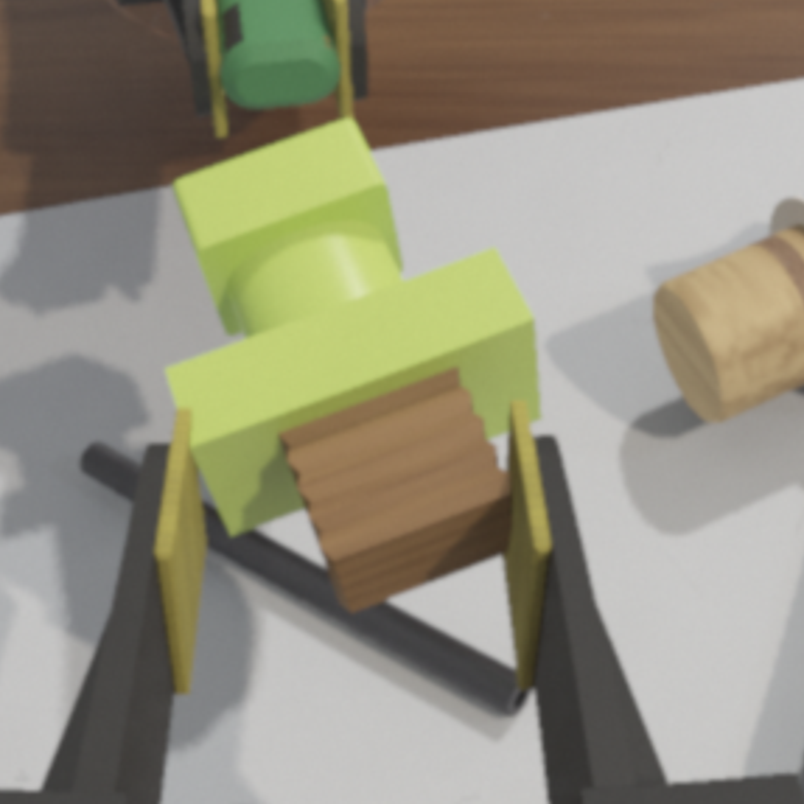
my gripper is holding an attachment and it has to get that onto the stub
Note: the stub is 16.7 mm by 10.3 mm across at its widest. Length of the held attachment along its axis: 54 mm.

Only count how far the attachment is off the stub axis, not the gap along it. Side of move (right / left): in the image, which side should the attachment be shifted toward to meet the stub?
Right

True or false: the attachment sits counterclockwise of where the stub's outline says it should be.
True.

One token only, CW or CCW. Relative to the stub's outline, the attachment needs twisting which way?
CW

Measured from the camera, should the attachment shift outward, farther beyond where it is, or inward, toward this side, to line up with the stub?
Inward

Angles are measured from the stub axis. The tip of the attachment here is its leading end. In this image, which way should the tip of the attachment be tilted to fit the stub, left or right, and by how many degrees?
Right, 11 degrees

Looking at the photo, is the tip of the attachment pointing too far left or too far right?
It's pointing too far left.

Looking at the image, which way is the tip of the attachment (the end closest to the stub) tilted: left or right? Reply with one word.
left

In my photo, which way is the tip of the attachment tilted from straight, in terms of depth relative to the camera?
Toward the camera

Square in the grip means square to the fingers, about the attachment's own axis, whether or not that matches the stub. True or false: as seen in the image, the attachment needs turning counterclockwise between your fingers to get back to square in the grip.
False
